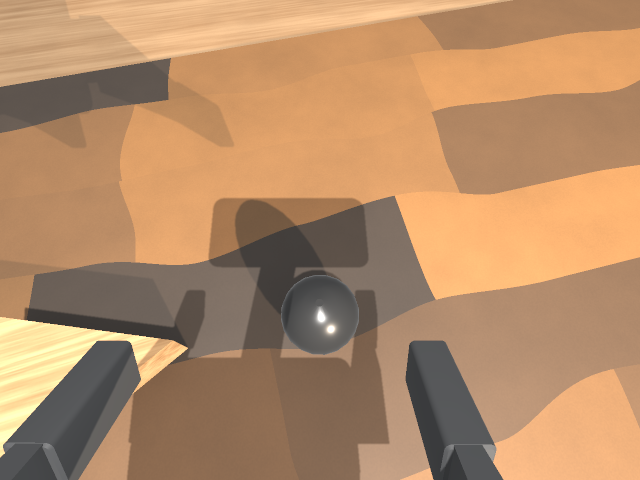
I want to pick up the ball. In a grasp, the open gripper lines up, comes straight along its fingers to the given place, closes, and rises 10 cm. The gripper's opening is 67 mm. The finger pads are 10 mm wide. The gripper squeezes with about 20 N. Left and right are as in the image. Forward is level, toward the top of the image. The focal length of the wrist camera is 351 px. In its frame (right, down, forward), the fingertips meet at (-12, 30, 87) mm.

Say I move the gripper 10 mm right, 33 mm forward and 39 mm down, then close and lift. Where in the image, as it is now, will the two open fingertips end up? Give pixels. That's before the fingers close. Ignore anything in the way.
(231, 287) and (403, 286)

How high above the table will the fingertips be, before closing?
32 mm

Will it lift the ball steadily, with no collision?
No.
